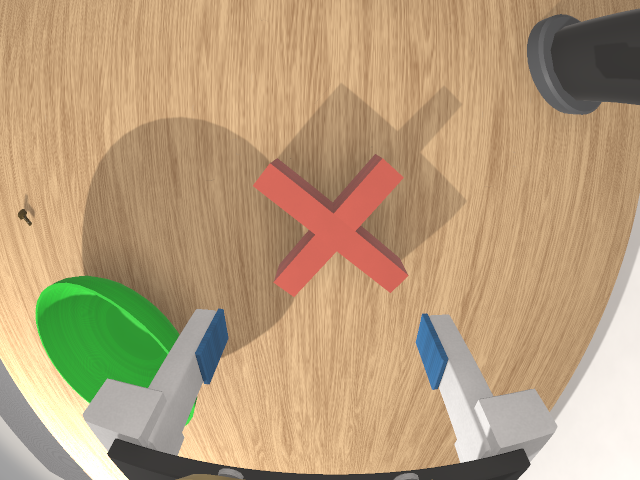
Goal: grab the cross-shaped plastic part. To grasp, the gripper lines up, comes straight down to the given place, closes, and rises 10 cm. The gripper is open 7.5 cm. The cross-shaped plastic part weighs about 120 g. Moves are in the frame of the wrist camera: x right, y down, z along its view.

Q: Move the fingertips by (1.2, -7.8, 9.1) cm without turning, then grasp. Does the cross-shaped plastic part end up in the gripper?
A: No

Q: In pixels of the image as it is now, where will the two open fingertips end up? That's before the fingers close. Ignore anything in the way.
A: (284, 173) and (394, 176)

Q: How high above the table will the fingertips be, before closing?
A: 2.3 cm
